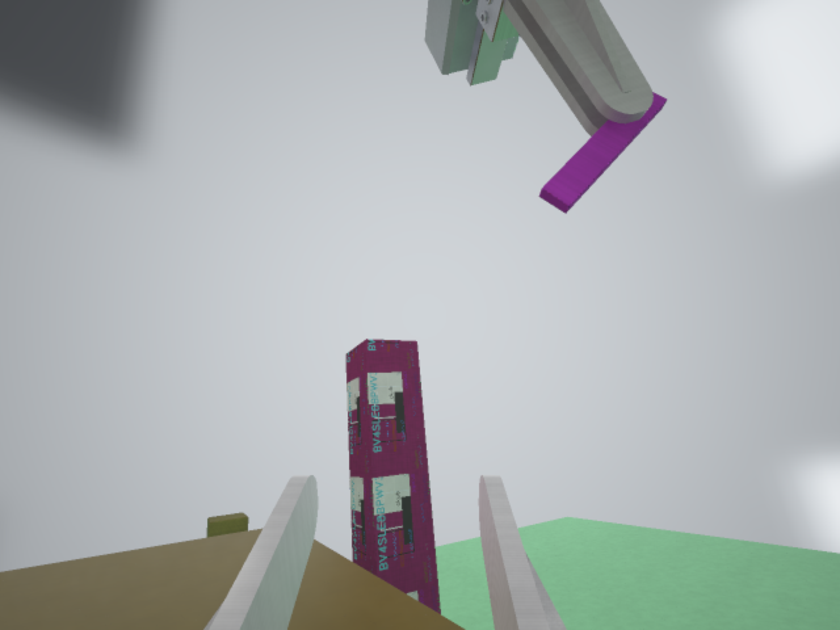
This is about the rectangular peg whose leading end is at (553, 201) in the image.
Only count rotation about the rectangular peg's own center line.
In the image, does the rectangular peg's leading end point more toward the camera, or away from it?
Toward
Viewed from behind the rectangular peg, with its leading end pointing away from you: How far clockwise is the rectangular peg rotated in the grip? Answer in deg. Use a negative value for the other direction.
8
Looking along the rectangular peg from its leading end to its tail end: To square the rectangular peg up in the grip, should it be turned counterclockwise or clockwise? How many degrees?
Clockwise, 8°
